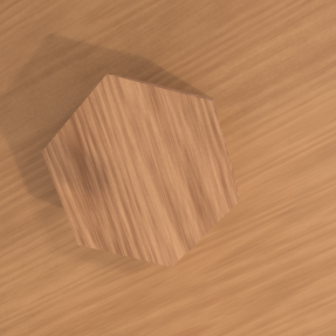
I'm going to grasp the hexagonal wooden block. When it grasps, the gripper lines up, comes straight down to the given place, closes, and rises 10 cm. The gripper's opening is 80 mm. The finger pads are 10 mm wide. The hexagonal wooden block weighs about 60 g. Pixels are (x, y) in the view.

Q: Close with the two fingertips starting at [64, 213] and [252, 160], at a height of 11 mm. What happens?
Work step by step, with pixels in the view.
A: Way in: clear.
The fingers overlap it by 17 mm from their tips.
Width at the pads: 62 mm
Once gripped, the pads press on it head-on.
Weight: about 60 g
Center of mass: [148, 169], 8 mm horizontally from the middle of where it's gripped
The pads can hold that.
Answer: It's held firmly, and lifts cleanly.
